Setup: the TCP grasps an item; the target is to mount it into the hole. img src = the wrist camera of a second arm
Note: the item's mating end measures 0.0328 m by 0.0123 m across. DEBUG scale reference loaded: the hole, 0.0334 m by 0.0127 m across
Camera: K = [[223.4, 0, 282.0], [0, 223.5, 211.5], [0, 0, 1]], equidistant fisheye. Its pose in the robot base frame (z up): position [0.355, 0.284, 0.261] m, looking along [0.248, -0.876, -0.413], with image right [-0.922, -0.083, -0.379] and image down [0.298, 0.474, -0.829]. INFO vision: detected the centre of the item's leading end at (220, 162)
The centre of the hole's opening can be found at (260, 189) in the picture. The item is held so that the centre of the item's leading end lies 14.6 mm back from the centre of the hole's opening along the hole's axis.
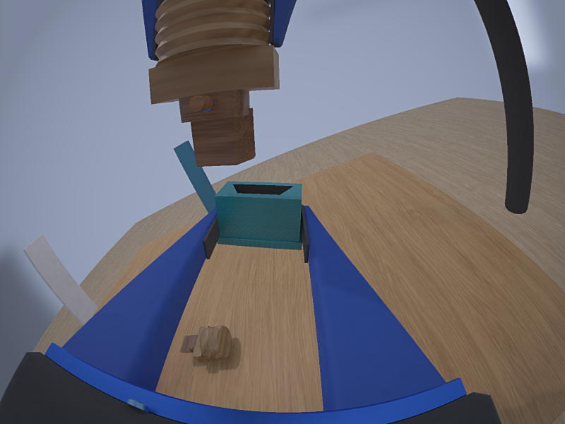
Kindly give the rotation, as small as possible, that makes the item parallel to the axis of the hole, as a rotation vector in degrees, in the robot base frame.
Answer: [1, -2, 0]

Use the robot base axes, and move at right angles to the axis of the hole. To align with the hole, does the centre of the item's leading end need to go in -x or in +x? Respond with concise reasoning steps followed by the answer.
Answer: Move right ≈ 19.1 mm, along [-0.88, -0.27, -0.38]
Move away from the camera ≈ -2.3 mm, along [0.26, -0.96, 0.09]
x: 19.1 × -0.88 + -2.3 × 0.26 = -17.4 mm
Final answer: -x

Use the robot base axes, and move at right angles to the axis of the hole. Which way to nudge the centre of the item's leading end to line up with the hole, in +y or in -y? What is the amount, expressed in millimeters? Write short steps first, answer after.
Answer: Move right ≈ 19.1 mm, along [-0.88, -0.27, -0.38]
Move away from the camera ≈ -2.3 mm, along [0.26, -0.96, 0.09]
y: 19.1 × -0.27 + -2.3 × -0.96 = -2.9 mm
Final answer: -y, 2.9 mm

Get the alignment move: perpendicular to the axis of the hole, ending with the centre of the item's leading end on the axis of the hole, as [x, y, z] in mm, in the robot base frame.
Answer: [-17.5, -2.9, -7.4]

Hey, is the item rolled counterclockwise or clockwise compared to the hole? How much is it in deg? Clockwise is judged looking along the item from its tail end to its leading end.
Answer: 0°

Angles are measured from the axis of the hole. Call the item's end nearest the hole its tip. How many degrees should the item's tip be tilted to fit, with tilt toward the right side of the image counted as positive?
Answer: -2°

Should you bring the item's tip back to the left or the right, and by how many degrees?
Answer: The left, 2°

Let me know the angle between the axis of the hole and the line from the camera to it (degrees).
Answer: 69°

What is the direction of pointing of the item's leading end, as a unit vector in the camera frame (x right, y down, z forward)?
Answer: [0.03, 0.88, 0.47]

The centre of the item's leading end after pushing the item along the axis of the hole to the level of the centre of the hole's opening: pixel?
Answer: (223, 190)

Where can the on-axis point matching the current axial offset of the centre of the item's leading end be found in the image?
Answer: (259, 161)
